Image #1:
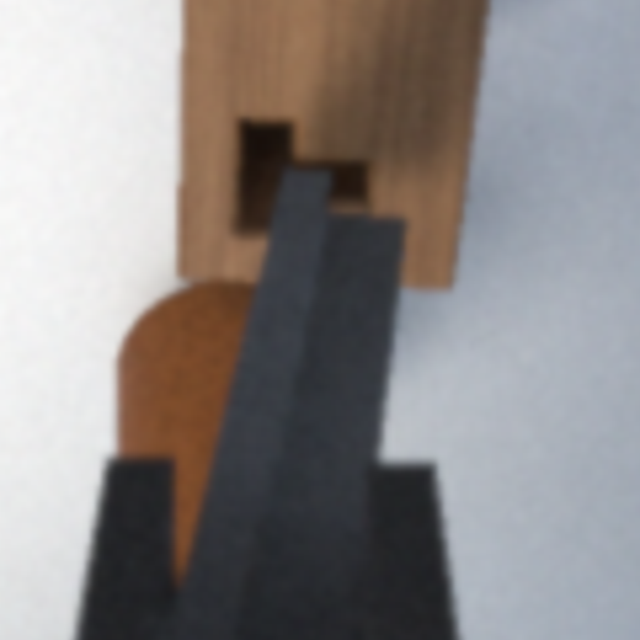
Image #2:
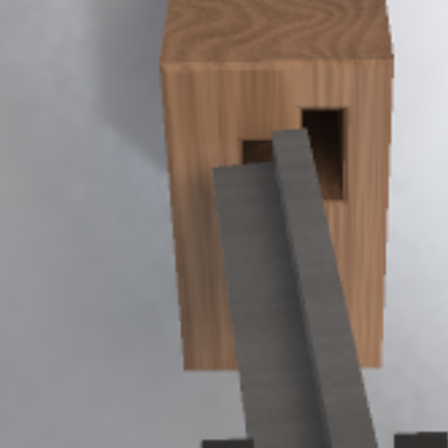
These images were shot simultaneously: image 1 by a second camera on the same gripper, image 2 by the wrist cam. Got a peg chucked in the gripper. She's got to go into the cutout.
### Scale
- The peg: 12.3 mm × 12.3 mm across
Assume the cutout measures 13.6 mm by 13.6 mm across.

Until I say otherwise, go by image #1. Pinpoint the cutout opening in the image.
(304, 181)
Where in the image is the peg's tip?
(345, 225)
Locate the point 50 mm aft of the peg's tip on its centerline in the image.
(292, 524)
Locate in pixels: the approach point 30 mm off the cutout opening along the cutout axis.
(305, 356)
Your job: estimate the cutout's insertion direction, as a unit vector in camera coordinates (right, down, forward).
[0.00, -0.70, 0.72]
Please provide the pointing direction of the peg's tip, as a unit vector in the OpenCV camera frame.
[0.11, -0.63, 0.77]
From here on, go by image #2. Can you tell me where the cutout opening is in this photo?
(292, 158)
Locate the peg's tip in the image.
(260, 171)
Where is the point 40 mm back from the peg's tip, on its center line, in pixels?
(296, 378)
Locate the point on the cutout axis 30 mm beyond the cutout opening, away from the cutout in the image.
(293, 284)
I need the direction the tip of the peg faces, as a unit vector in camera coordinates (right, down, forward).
[-0.11, -0.73, 0.68]
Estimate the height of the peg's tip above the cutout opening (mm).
5.8 mm
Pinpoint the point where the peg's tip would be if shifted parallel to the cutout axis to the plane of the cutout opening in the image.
(260, 149)
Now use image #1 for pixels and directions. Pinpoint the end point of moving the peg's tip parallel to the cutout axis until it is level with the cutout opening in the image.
(344, 195)
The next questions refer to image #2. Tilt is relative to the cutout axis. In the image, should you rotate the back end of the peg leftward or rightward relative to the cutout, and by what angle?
Leftward, 6°
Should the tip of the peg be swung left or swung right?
It should be swung right.
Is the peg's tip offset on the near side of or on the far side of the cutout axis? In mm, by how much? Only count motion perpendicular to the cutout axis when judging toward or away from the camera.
near side, 1.3 mm
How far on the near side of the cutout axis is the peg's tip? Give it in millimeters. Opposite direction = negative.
1.3
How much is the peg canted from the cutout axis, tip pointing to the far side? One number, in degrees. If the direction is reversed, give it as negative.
-5
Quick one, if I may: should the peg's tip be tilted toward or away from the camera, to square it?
Away
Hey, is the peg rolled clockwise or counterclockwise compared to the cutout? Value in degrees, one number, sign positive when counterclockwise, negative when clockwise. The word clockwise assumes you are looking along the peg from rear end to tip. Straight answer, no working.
2
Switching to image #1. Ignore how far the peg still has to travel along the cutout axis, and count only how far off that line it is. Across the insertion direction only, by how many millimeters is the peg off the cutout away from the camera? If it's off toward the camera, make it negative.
+1.7 mm
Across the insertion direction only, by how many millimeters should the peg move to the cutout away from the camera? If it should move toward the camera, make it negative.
-1.7 mm
